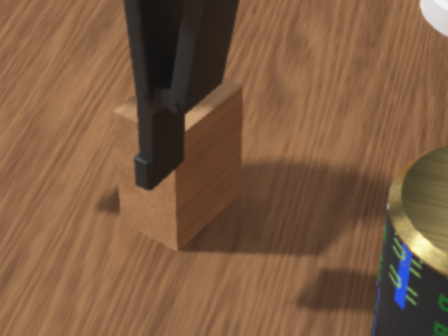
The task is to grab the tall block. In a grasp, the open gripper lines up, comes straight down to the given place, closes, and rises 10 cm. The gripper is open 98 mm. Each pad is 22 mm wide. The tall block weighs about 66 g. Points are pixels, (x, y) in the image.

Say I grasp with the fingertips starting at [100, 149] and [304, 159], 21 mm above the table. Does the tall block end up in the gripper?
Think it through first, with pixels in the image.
Way in: clear.
The fingers overlap it by 45 mm from their tips.
Width at the pads: 44 mm
Once gripped, the pads press on it about 10° from head-on.
Weight: about 66 g
Center of mass: [180, 154], 16 mm horizontally from the middle of where it's gripped
The pads can hold that.
Answer: Yes
